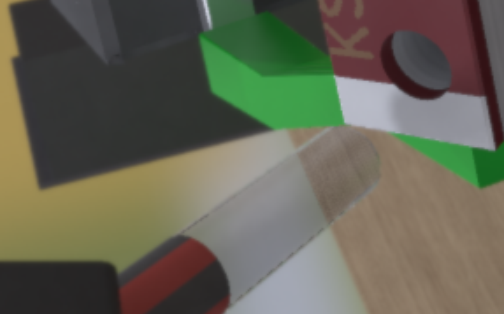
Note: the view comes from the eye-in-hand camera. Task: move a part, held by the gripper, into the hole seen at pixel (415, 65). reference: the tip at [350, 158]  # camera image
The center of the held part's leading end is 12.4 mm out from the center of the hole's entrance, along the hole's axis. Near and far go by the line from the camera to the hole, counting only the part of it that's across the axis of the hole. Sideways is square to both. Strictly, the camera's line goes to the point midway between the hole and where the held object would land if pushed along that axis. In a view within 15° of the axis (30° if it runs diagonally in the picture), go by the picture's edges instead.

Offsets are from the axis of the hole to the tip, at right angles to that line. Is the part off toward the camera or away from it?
away

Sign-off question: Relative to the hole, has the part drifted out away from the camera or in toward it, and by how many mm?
Out away from the camera, 8 mm

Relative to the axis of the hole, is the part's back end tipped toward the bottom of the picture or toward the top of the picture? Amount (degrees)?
Up, 3.1°

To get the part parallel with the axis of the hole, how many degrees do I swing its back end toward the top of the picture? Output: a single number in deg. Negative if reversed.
-3.1

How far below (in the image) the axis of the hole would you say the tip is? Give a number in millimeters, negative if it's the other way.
+3

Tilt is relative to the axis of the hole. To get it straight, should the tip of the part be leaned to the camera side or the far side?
Lean it 8.1° to the camera side.

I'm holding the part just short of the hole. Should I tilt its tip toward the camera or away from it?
Toward the camera.

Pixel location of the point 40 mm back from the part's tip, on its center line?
[163, 300]

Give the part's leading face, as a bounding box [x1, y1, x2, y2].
[320, 126, 380, 189]

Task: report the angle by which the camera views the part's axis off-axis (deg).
37.0°

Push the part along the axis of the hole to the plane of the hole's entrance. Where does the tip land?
[397, 114]

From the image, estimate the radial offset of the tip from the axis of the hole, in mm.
9 mm
